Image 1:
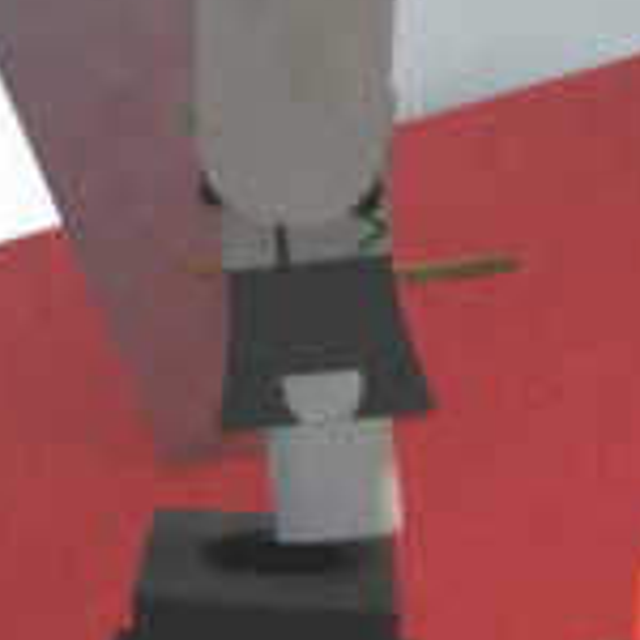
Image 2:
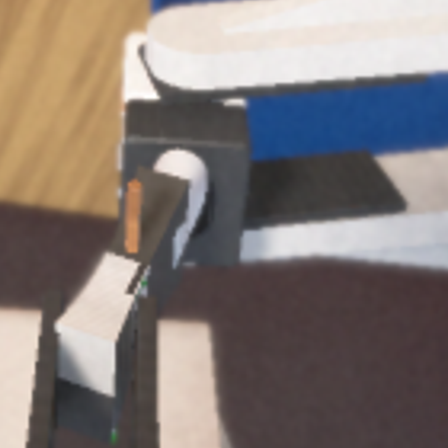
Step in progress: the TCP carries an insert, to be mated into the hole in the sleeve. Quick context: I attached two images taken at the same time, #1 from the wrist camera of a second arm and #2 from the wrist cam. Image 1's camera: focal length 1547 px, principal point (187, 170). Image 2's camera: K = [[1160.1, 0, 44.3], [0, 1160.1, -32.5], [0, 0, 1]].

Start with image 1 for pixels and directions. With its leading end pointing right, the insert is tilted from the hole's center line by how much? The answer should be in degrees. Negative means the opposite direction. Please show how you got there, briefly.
Leading end at (339, 535)
10 mm back along its center line: (321, 374)
If it were straight, that would be at (346, 381)
The difference has a component of 24.1 px left
At about 16.12 px/mm, that's 24.1 / 16.12 = 1.5 mm
Its back end leans asin(1.5 / 10) = 9° that way, so its leading end points right
=> 9
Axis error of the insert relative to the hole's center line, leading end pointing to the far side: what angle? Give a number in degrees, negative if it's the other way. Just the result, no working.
-19
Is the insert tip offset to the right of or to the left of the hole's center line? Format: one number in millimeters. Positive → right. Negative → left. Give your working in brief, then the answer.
Leading end at (339, 535), hole at (269, 551)
Gap along the axis ≈ 1.2 mm
Pushed straight in, it lands at (339, 553)
Its miss has a component of 69.7 px right
Scale that way ≈ 16.05 px/mm
Offset = 69.7 / 16.05 = 4.3 mm
=> 4.3
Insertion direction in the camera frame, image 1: [-0.02, 0.98, 0.18]
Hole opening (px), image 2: (182, 205)
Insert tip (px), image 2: (182, 177)
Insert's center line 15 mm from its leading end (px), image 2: (133, 282)
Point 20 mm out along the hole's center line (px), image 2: (189, 340)
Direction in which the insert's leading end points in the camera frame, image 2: [0.40, -0.51, 0.76]
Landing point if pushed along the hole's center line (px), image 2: (182, 171)
